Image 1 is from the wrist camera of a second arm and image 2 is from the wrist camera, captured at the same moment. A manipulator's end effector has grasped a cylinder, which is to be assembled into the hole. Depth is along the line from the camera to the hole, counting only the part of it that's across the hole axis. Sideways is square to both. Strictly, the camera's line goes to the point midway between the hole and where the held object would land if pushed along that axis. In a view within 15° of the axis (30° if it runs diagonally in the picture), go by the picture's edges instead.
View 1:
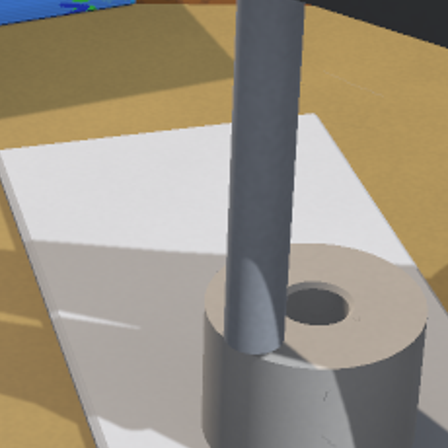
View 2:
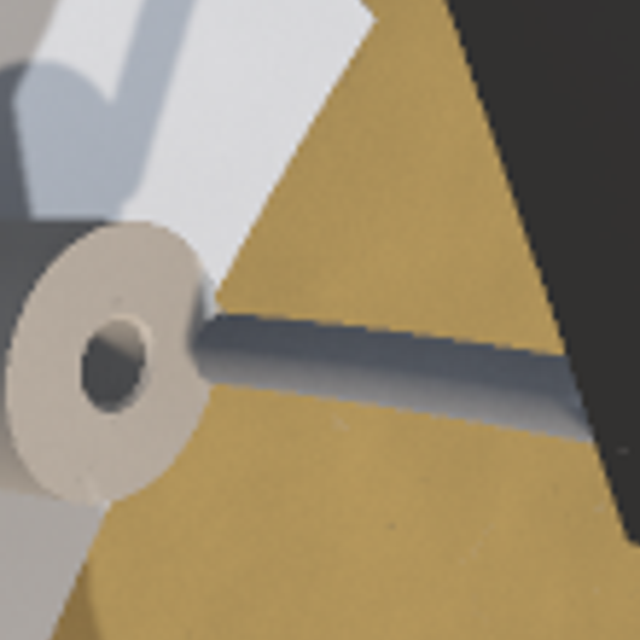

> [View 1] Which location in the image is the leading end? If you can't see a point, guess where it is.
(253, 336)
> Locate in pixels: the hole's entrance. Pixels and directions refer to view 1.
(315, 303)
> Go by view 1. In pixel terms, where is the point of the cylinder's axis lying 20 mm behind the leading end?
(263, 149)
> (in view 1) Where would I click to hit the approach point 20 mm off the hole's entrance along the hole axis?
(327, 120)
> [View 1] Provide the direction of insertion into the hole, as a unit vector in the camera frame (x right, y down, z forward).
[-0.02, 0.83, 0.56]
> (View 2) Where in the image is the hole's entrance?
(118, 363)
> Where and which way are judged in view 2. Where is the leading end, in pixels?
(220, 347)
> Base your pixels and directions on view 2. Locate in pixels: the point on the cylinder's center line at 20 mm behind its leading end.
(434, 375)
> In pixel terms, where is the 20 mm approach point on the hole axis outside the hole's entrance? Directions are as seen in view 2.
(332, 391)
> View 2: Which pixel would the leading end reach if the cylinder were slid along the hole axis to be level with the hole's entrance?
(208, 346)
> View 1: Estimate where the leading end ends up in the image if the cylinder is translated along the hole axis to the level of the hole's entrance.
(253, 346)
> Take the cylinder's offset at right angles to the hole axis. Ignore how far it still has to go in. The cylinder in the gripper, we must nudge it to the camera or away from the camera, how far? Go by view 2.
To the camera, 9.3 mm.
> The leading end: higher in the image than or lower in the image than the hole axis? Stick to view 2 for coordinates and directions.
Higher
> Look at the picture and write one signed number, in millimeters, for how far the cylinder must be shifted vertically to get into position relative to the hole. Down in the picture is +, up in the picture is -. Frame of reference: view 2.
+2.1 mm
